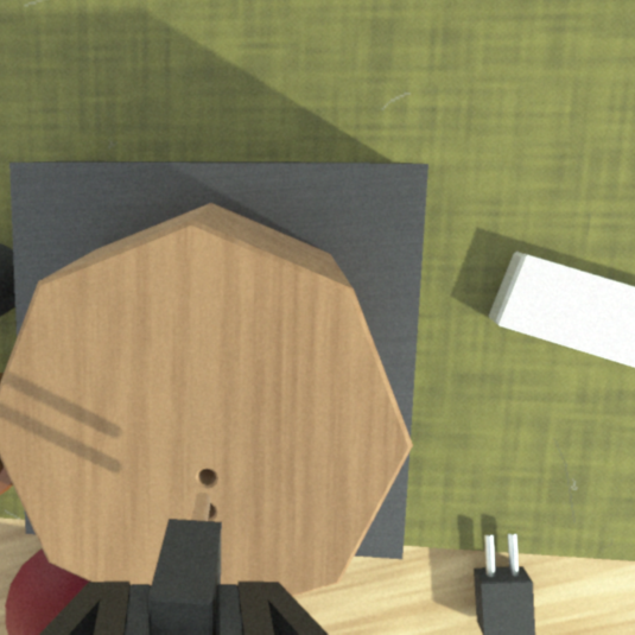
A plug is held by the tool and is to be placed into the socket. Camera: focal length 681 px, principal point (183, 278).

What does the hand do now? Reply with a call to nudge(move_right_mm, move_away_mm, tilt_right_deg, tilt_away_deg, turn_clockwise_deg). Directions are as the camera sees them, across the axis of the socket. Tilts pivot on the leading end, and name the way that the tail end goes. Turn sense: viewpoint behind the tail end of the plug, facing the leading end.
nudge(0.0, 0.1, 0, 0, 0)
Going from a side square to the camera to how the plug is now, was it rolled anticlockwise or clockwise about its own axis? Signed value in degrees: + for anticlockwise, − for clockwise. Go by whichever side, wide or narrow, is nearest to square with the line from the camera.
+8
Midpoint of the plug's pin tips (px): (202, 517)
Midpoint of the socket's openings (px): (206, 494)
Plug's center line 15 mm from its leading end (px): (190, 588)
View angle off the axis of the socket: 28 degrees
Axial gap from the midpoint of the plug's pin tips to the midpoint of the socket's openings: 6 mm
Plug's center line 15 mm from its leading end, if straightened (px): (190, 588)
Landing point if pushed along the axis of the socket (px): (206, 494)
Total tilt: 0 degrees
